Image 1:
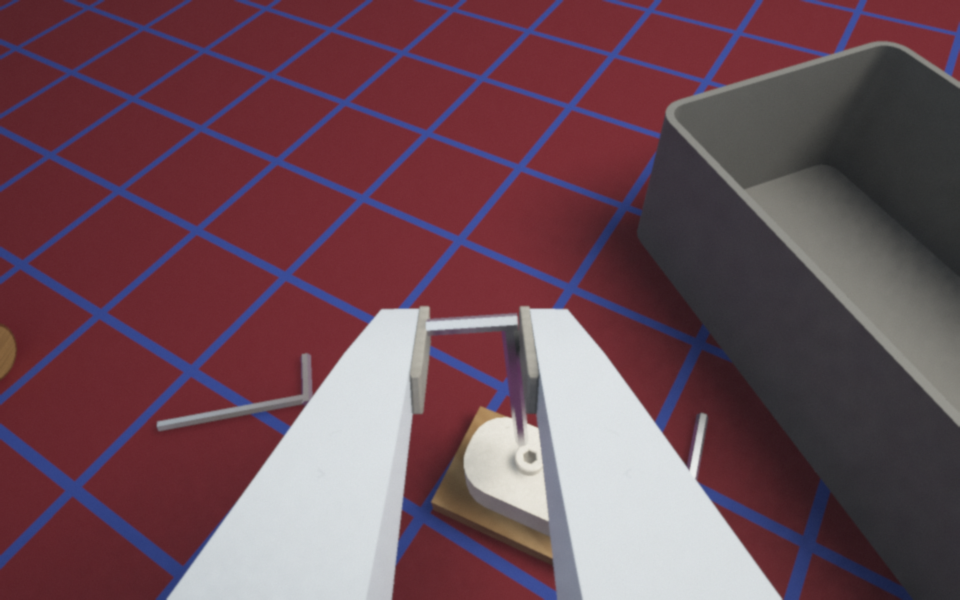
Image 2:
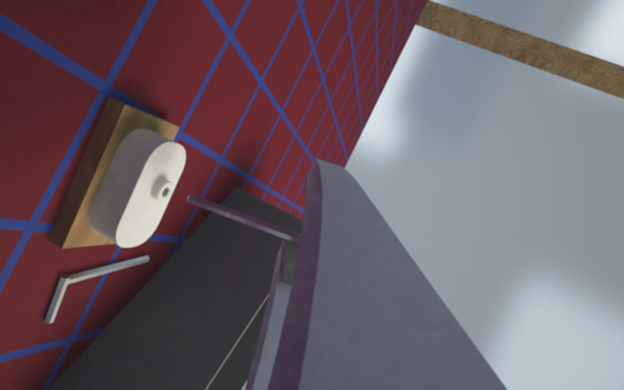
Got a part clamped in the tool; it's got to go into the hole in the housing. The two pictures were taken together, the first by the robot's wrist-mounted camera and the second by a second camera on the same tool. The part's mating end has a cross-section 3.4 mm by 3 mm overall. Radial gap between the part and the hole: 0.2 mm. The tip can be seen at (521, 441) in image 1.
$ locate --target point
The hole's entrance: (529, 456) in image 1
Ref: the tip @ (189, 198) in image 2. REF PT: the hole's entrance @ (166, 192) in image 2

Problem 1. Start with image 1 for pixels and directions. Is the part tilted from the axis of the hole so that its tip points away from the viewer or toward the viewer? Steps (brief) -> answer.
If it were straight, the part would be seen about 24° from end-on
It's seen about 30° from end-on
Its rear end leans 30 - 24 = 6° away from the viewer, so its tip points toward the viewer
Answer: Toward
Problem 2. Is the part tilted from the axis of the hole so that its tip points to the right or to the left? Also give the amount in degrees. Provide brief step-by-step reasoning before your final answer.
Tip at (521, 441)
30 mm back along its center line: (514, 372)
If it were straight, that would be at (524, 382)
The difference has a component of 10.9 px to the left
At about 4.62 px/mm, that's 10.9 / 4.62 = 2.4 mm
Its rear end leans asin(2.4 / 30) = 5° that way, so its tip points to the right
Answer: Right, 5 deg
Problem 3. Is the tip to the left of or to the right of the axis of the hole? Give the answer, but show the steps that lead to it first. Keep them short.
Tip at (521, 441), hole at (529, 456)
Gap along the axis ≈ 9.5 mm
Pushed straight in, it lands at (521, 456)
Its miss has a component of 8.5 px to the left
Scale that way ≈ 3.78 px/mm
Offset = 8.5 / 3.78 = 2.2 mm
Answer: Left
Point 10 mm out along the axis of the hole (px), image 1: (530, 440)
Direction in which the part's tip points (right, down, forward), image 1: [0.11, 0.67, 0.74]
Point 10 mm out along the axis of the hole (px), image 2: (189, 204)
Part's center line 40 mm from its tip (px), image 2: (298, 238)
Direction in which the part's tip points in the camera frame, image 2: [-0.93, -0.33, 0.16]
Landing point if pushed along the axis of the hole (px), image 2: (167, 186)
